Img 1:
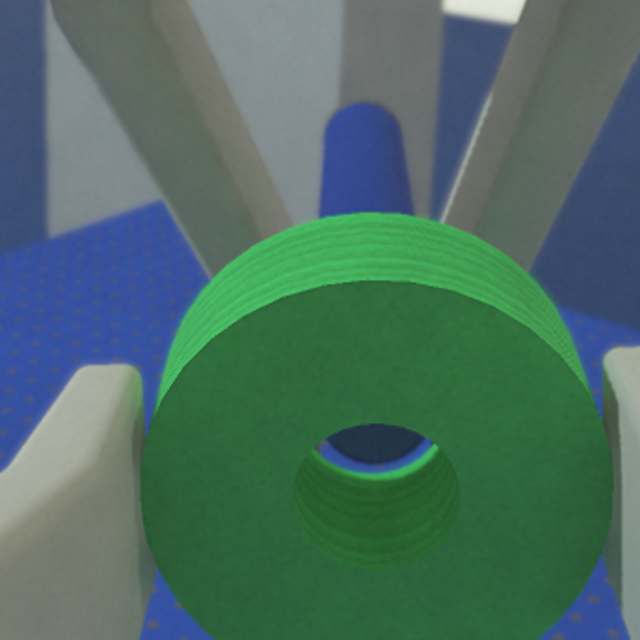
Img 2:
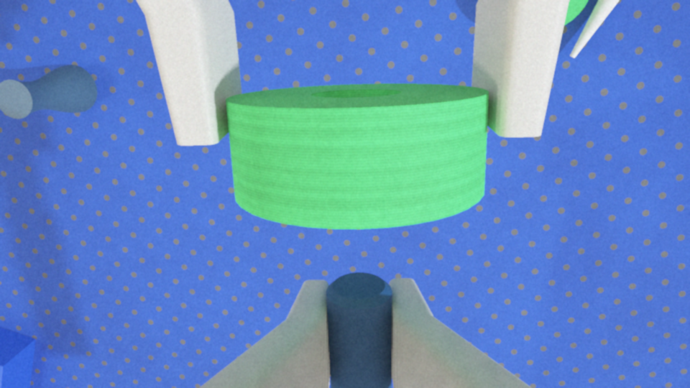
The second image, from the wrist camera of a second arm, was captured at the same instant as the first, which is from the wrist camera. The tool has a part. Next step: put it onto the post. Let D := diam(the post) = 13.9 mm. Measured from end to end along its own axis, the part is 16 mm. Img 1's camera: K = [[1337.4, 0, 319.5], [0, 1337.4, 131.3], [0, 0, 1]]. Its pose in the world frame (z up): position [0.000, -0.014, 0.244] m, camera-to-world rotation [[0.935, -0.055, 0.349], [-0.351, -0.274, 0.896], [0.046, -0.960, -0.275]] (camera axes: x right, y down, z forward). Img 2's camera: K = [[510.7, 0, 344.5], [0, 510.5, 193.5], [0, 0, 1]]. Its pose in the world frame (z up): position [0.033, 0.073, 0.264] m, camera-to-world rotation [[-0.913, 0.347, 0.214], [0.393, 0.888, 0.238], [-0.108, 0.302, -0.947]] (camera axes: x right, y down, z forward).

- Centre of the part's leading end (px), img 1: [371, 408]
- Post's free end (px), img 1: [375, 417]
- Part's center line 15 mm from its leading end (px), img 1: [375, 494]
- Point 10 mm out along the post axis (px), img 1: [376, 456]
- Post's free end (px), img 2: [358, 285]
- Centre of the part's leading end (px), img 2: [358, 188]
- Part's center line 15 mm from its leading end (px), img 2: [356, 97]
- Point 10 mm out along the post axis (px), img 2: [357, 241]
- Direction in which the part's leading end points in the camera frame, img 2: [0.03, 0.96, 0.28]
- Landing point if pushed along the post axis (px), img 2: [361, 322]
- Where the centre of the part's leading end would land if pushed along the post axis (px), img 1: [368, 309]
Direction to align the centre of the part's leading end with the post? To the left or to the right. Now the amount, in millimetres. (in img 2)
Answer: Left, 0.4 mm
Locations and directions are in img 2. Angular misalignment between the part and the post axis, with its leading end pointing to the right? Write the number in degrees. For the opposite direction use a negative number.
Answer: +0.2
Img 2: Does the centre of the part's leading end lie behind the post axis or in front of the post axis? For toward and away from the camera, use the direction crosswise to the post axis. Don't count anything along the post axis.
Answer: In front
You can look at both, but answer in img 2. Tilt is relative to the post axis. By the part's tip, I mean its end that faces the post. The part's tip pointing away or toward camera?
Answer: toward
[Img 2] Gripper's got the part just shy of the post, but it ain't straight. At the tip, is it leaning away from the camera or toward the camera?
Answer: Toward
